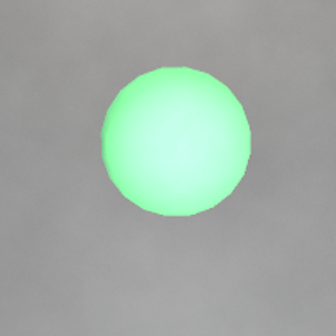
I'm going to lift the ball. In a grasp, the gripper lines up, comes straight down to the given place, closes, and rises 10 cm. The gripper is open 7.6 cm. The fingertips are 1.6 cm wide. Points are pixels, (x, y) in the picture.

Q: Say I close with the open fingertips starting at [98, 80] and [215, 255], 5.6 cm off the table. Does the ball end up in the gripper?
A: No
